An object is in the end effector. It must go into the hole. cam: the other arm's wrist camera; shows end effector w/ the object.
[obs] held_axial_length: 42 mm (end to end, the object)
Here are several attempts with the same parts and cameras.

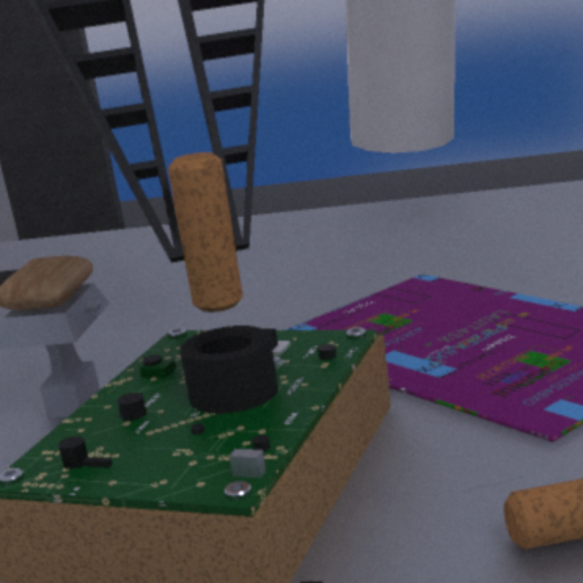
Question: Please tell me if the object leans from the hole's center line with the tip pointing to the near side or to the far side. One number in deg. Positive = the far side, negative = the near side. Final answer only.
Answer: 0
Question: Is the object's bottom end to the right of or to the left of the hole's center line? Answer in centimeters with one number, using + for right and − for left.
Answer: 0.00
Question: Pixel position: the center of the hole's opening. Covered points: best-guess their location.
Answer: (224, 341)

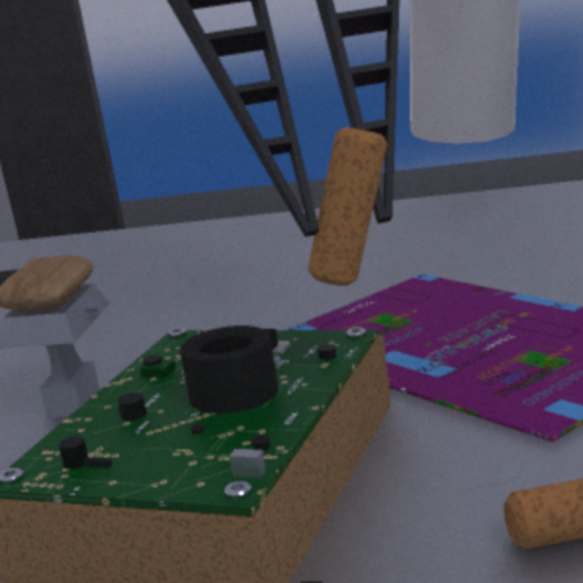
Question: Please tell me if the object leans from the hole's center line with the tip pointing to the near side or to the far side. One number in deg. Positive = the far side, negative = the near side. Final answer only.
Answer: -4
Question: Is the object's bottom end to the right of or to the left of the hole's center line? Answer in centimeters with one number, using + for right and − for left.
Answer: 3.27
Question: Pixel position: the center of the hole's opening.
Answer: (224, 341)

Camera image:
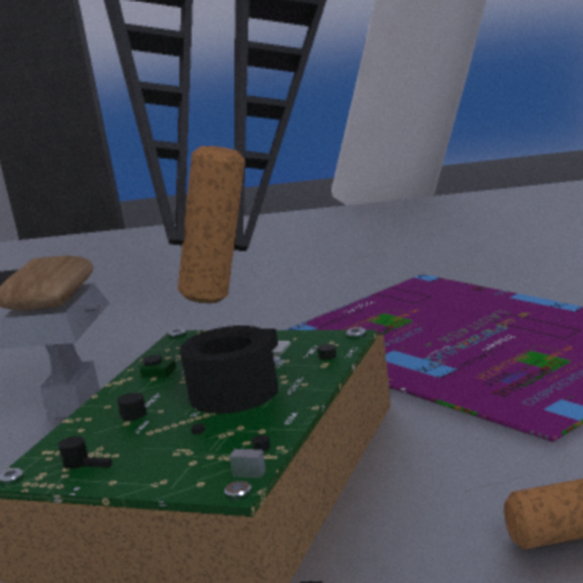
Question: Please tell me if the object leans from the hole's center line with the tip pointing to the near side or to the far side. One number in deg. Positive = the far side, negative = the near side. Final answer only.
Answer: -1
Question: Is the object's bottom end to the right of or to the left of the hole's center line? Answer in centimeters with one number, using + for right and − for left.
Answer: -0.43
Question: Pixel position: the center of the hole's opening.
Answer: (224, 341)

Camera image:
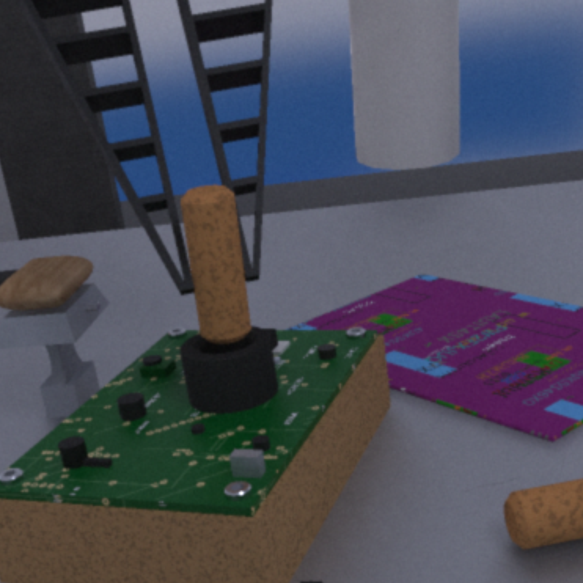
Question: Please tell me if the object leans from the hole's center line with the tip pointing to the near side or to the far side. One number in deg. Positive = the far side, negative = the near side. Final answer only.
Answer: 1
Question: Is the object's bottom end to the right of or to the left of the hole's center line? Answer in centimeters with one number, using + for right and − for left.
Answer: 0.07
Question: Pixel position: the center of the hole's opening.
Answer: (224, 341)

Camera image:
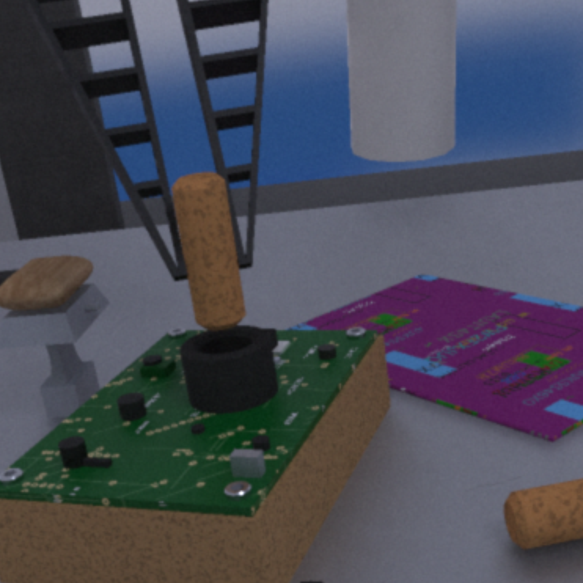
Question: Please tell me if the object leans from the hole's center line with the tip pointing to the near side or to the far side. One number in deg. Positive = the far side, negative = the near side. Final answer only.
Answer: 0
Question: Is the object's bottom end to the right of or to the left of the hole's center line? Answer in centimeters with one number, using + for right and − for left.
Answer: 0.00
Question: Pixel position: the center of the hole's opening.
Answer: (224, 341)

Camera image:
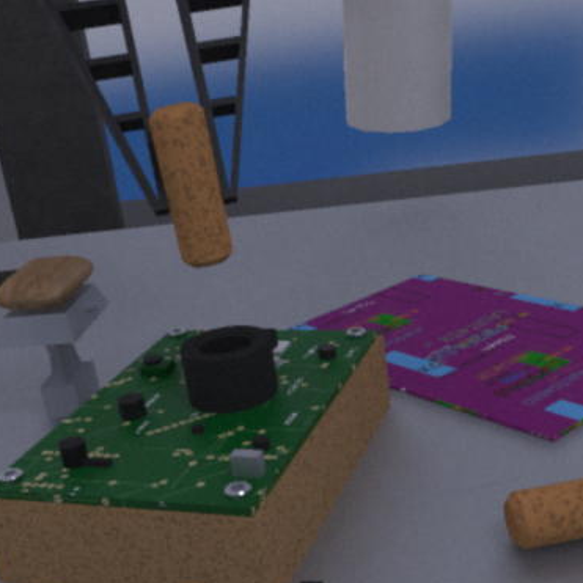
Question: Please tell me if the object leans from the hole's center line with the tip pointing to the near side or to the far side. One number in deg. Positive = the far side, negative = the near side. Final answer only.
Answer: 0
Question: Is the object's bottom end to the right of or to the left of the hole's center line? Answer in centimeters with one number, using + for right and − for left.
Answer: -0.06
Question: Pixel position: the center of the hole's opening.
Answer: (224, 341)

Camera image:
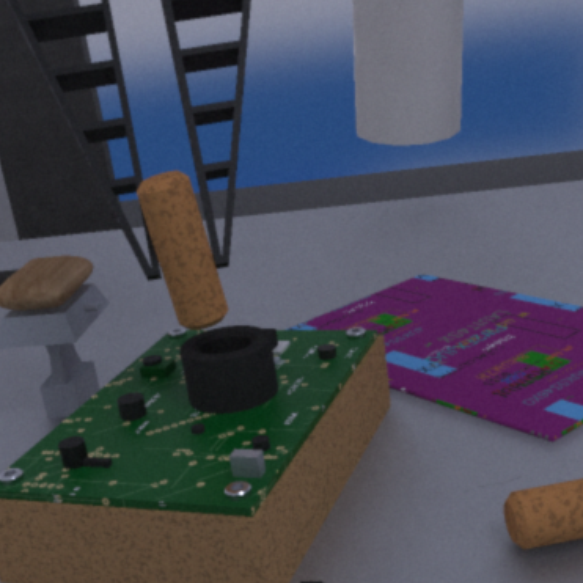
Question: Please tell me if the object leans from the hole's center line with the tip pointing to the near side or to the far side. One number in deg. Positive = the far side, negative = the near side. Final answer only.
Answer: 0
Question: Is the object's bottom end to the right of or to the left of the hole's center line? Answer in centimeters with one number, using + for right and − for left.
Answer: -0.45
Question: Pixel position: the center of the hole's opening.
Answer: (224, 341)

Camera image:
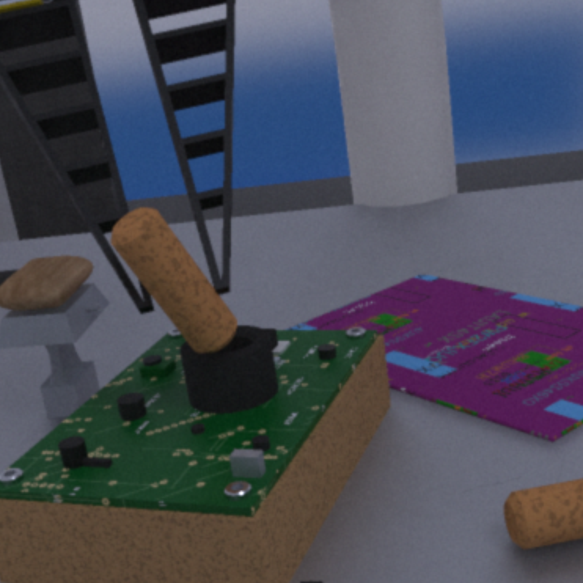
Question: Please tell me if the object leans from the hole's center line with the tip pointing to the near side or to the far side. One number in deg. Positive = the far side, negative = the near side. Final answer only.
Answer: 10
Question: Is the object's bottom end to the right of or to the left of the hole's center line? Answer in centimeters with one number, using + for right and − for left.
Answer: -0.16
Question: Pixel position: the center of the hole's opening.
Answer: (224, 341)
